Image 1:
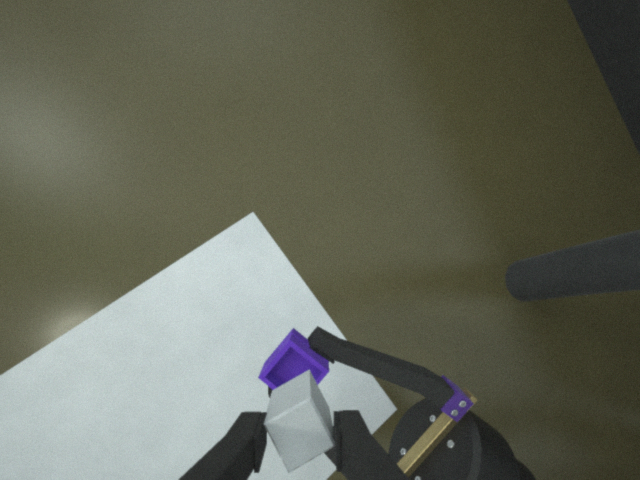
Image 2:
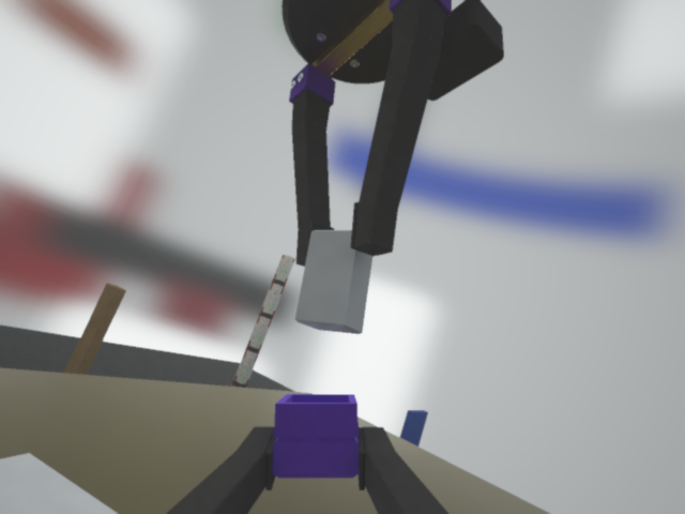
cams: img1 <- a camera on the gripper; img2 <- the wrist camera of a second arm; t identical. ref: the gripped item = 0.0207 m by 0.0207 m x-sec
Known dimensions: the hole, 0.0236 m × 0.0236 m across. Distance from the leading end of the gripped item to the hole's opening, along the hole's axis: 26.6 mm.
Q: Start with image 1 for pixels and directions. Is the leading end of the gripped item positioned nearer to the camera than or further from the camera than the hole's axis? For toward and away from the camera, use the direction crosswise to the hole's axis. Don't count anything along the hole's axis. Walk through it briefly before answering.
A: Image 1: tip at x=300, y=398, hole at x=293, y=374
Image 2: tip at x=329, y=328, hole at x=318, y=398
Let g be the gap along the axis, d the offset away from image 1's camera, and s the offset to the right in image 1
s ≈ 5.9 mm
In image 1 it looks 10.0 mm out along the axis: 0.43 g + 0.9 d - 0.03 s = 10.0
In image 2 it looks 25.8 mm out along the axis: 0.99 g - 0.06 d - 0.11 s = 25.8
Solving: g = 26.6 mm, d = -1.4 mm
=> Nearer
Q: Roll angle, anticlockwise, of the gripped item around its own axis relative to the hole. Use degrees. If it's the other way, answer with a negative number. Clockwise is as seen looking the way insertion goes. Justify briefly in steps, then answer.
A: Across its tip, its midline runs from x=283, y=408 to x=317, y=388
Matched to the hole, that would run from x=288, y=413 to x=312, y=382
So it's rolled about 22° clockwise
=> -22
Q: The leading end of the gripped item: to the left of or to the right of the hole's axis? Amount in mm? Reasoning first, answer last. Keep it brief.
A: Tip at x=300, y=398, hole at x=293, y=374
Gap along the axis ≈ 26.6 mm
Pushed straight in, it lands at x=304, y=374
Its miss has a component of 10.2 px to the right
Scale that way ≈ 1.74 px/mm
Offset = 10.2 / 1.74 = 5.9 mm
=> 5.9 mm right
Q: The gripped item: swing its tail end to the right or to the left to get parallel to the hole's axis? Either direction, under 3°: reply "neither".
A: neither
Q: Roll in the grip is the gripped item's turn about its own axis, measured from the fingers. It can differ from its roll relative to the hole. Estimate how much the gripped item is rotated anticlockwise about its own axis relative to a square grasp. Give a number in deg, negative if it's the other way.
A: 28
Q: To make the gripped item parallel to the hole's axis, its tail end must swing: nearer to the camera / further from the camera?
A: Further
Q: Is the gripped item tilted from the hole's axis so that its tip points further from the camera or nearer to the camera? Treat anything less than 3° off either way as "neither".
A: Further
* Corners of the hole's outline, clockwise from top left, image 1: x=290, y=346, x=322, y=372, x=296, y=402, x=264, y=377
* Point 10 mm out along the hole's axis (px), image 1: x=291, y=383
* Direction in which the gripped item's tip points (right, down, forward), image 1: [-0.04, 0.09, 1.00]
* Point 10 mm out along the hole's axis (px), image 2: x=319, y=371
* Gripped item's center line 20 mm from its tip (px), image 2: x=337, y=280
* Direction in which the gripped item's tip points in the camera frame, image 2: [-0.15, 0.95, -0.28]
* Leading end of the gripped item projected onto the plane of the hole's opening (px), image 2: x=329, y=399
